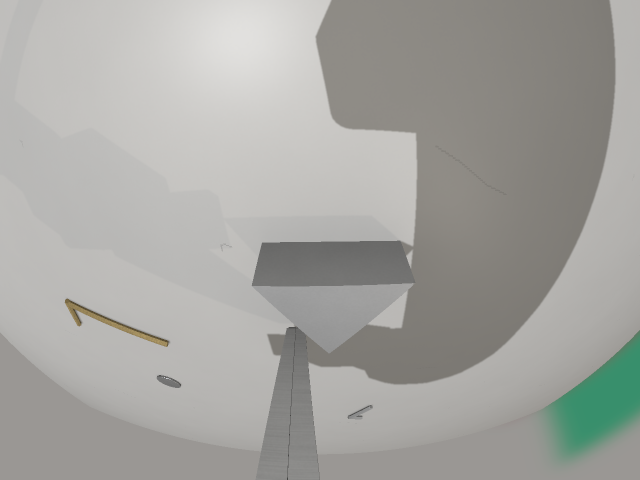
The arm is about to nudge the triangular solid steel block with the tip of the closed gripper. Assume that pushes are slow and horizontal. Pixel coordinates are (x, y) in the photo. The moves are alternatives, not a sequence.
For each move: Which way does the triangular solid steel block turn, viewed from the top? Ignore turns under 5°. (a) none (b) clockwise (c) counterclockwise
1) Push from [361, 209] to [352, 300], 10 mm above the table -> b
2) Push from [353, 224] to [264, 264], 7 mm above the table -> c
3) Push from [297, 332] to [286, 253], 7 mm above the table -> b
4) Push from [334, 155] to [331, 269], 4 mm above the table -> a
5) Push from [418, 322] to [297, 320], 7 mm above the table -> b
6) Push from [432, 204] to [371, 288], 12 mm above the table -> b
